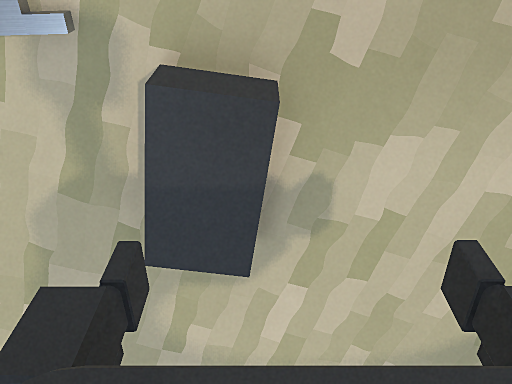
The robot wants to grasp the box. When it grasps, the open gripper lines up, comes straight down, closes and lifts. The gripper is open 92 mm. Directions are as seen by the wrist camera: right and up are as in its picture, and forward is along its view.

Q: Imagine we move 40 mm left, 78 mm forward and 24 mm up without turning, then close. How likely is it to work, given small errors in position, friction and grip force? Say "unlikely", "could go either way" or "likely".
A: likely

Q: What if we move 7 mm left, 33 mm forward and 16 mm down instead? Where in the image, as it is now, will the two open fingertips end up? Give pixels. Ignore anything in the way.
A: (150, 291) and (390, 290)

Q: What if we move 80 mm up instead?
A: (145, 5) and (446, 2)
